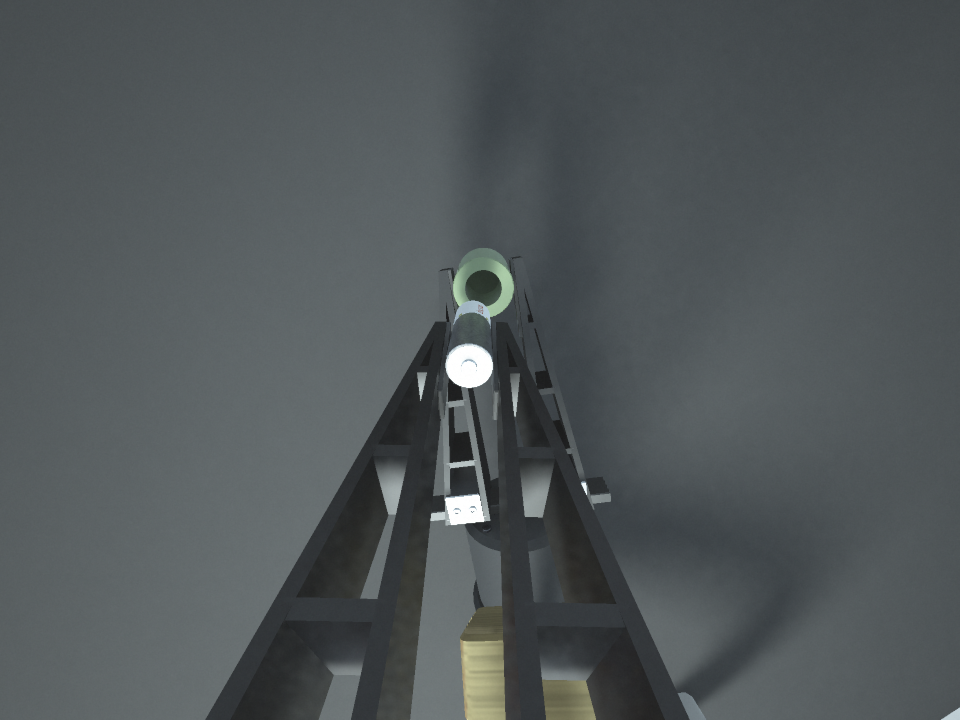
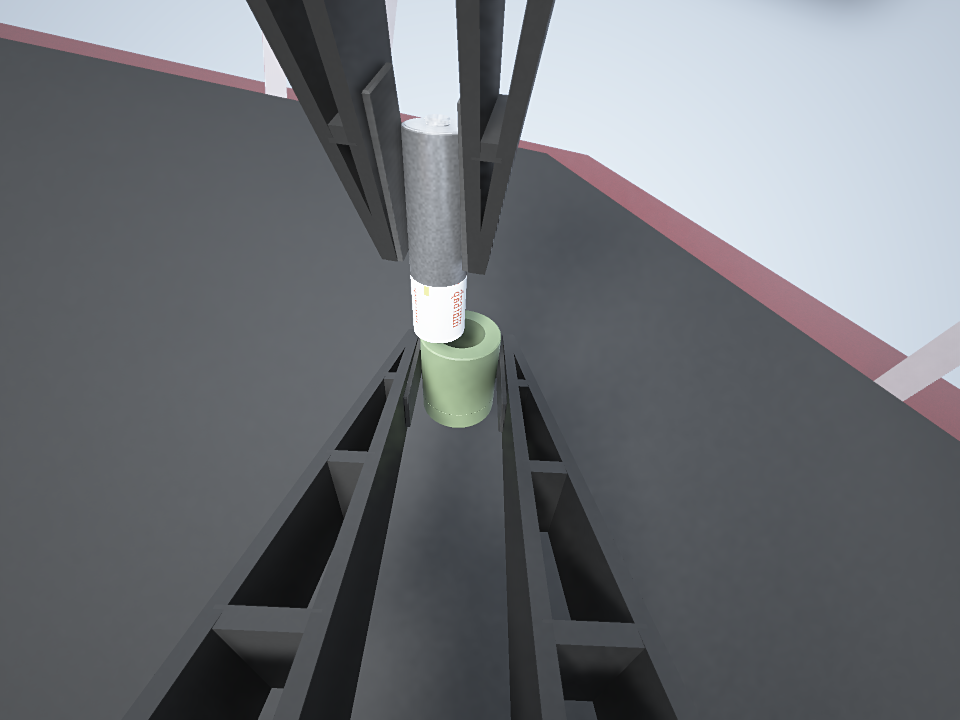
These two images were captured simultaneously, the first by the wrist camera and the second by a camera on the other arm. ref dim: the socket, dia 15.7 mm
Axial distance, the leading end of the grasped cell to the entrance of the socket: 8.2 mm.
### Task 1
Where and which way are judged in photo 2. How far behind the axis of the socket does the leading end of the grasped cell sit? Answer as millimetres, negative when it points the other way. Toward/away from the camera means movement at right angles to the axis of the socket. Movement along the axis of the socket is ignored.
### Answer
-9
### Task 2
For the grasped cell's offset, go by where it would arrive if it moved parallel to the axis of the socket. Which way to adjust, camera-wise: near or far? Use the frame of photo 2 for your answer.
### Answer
Far.
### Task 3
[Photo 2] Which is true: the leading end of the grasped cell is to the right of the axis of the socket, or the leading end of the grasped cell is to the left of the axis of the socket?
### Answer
Left
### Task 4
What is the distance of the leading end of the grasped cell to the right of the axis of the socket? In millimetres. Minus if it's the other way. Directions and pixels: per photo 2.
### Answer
-7
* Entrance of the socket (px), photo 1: [483, 288]
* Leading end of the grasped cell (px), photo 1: [472, 317]
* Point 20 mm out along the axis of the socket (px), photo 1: [483, 300]
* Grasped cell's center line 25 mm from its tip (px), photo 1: [471, 337]
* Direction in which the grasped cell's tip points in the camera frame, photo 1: [0.02, -0.41, 0.91]
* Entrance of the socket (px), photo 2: [460, 332]
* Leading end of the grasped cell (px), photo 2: [439, 328]
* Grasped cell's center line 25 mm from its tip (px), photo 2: [438, 245]
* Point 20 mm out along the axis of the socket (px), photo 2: [463, 276]
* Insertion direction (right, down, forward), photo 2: [-0.06, 0.73, 0.68]
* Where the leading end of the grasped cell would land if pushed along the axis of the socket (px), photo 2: [439, 350]
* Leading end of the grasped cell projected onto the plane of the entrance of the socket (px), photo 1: [473, 311]
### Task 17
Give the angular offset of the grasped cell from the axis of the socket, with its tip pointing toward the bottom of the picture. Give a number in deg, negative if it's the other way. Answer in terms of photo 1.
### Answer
0
